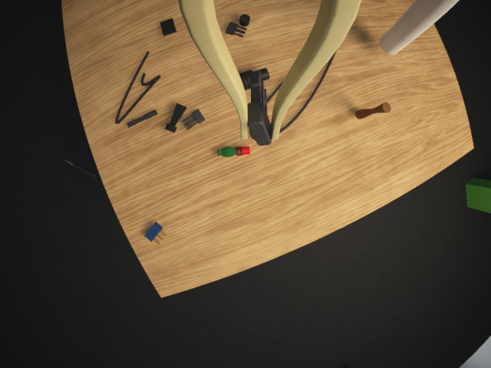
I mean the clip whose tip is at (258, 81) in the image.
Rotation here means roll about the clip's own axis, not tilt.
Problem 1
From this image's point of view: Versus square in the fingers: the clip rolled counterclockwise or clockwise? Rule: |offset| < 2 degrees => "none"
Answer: counterclockwise

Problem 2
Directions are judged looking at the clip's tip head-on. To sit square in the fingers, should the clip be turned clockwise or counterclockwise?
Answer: counterclockwise

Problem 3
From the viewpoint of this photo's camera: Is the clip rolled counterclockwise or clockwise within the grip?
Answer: counterclockwise

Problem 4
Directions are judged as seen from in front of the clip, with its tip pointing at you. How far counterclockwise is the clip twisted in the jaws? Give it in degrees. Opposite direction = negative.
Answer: -16
